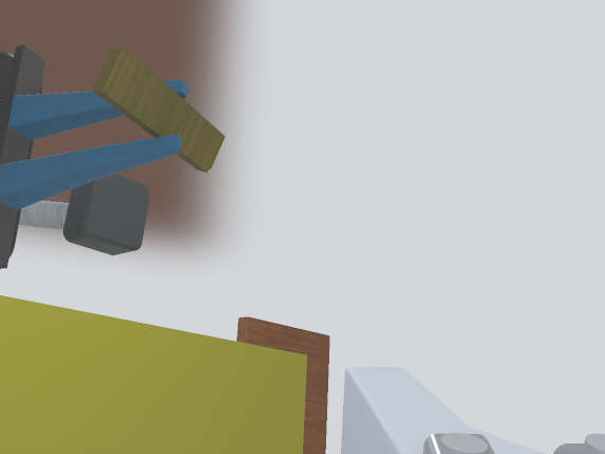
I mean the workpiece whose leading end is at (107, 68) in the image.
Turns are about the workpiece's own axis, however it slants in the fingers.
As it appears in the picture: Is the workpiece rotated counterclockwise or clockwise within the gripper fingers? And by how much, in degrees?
22.2° clockwise
